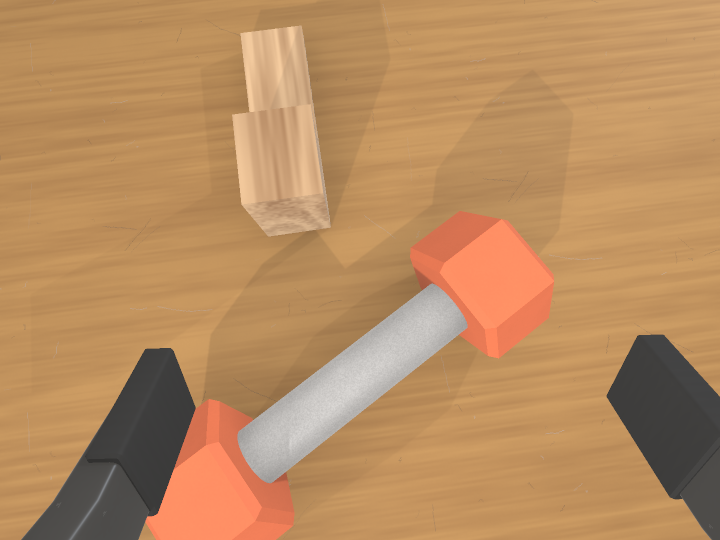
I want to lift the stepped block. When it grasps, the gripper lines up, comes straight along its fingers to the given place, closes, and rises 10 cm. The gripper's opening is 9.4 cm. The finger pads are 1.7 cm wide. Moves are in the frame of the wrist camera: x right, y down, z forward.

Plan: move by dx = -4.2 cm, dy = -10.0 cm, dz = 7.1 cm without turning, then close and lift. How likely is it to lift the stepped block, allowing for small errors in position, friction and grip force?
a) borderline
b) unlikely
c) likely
b
